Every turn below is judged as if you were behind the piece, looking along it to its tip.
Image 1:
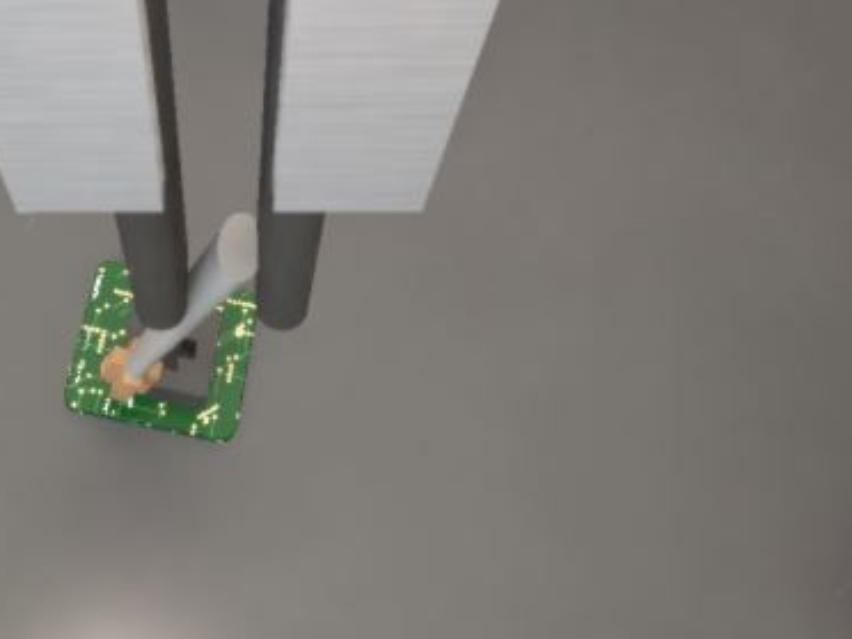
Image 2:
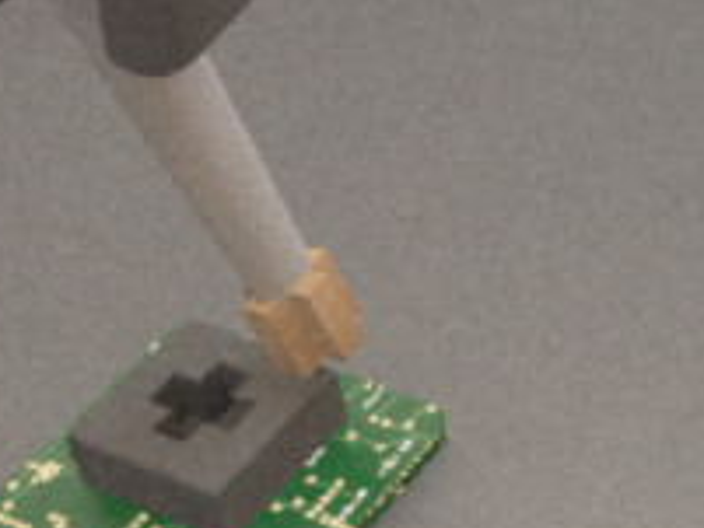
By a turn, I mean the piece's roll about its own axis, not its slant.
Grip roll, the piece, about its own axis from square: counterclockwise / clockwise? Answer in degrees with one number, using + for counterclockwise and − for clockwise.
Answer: -11
